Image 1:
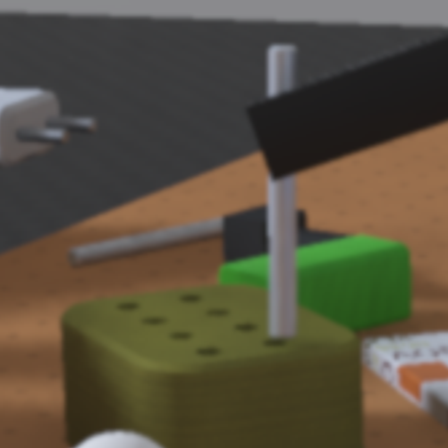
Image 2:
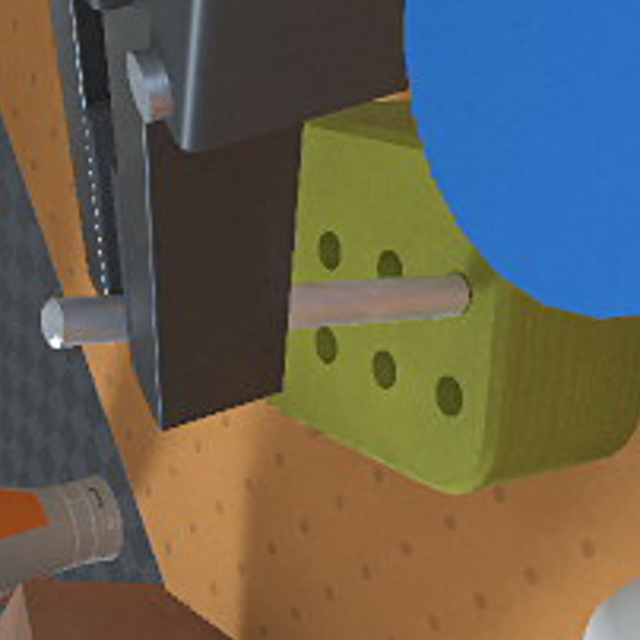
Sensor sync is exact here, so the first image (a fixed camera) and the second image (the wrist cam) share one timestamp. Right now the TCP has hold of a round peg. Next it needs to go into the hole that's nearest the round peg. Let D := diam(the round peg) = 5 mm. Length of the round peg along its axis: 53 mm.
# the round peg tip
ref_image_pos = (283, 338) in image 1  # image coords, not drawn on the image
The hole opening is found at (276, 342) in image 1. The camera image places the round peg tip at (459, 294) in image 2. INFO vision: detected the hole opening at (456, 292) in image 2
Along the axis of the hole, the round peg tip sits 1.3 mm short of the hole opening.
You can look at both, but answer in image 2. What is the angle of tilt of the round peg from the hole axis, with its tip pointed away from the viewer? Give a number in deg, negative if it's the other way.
-2.2

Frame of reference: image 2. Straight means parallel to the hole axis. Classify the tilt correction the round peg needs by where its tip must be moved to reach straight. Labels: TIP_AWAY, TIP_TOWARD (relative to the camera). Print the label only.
TIP_AWAY

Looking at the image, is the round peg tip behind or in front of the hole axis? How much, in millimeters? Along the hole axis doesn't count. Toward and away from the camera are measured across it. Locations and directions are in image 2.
In front, 2 mm

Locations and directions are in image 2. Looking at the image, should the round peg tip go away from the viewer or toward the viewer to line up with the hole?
Away

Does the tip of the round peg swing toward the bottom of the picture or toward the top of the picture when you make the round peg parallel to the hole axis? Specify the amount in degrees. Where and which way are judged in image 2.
Up, 4.2°
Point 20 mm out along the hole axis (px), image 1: (273, 235)
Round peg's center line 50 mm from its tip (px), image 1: (282, 62)
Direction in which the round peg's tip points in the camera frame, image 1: [0.02, 0.99, 0.11]
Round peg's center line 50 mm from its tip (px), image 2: (73, 321)
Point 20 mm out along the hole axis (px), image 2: (322, 314)
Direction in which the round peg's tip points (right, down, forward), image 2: [0.87, -0.14, 0.46]
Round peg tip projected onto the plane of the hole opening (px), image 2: (468, 293)
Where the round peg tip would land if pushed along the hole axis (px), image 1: (283, 345)

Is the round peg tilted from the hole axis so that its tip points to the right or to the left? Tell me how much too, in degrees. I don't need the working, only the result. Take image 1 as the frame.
Left, 1.6°

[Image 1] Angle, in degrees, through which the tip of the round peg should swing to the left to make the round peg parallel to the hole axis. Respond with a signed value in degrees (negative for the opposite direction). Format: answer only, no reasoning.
-1.6
